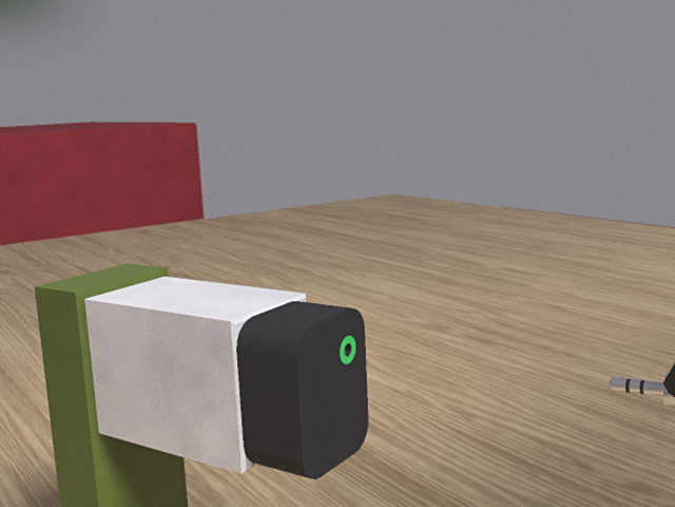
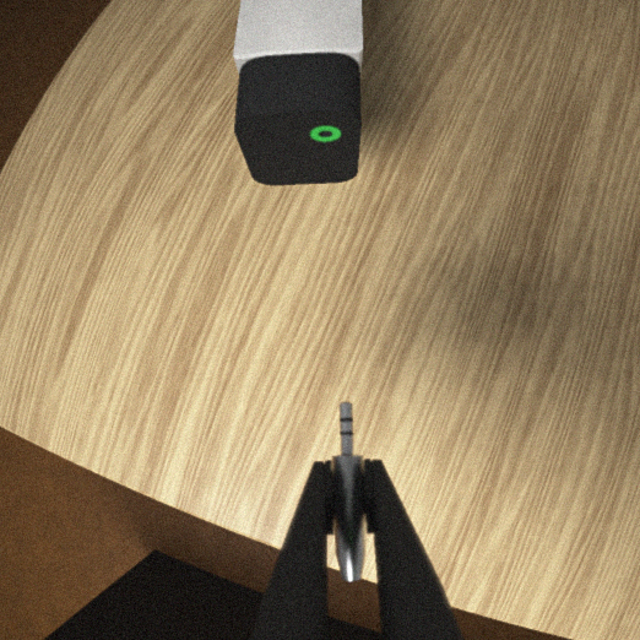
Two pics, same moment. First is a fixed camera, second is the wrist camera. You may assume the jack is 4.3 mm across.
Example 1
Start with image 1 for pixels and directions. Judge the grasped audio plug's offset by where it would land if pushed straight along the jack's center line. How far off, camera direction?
3.9 mm too far from the camera.
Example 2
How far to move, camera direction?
3.9 mm toward the camera.
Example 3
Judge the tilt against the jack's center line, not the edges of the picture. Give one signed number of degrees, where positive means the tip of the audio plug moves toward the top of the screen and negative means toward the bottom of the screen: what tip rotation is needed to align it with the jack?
3
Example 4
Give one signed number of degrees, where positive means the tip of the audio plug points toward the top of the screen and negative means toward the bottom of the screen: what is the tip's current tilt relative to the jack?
-3
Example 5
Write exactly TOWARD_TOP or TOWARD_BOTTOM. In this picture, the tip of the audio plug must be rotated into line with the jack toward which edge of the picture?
TOWARD_TOP
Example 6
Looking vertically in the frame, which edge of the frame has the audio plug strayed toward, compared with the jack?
The top edge
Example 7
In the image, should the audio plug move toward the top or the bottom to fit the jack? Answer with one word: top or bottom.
bottom
